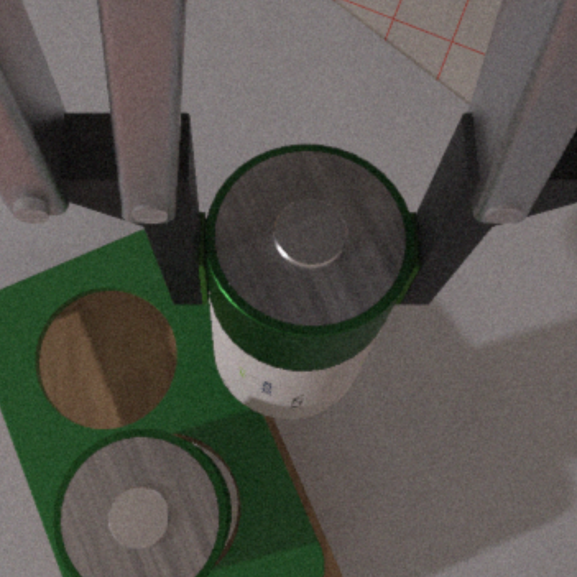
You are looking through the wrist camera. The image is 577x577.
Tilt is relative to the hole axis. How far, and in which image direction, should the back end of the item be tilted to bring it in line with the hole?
2° to the left

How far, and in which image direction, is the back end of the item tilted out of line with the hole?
2° to the right

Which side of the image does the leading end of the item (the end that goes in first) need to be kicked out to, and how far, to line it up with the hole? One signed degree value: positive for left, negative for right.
-2°

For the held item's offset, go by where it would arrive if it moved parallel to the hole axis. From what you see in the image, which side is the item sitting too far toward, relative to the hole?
The right

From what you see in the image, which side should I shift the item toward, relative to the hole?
The left

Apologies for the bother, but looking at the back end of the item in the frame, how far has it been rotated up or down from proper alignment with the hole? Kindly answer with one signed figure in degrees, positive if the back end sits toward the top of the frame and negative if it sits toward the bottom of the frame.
+8°

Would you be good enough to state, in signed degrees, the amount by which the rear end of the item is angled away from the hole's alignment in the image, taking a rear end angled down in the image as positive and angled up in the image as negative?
-8°

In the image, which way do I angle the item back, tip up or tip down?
Tip up
